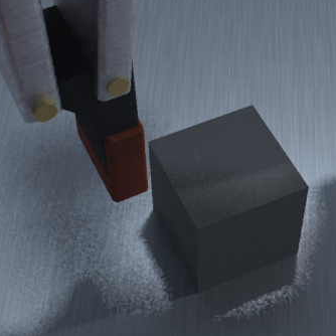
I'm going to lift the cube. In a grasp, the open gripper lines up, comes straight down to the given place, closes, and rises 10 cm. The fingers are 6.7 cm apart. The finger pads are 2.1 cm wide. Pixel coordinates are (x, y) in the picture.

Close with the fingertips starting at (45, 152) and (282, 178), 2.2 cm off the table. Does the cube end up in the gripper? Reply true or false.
false
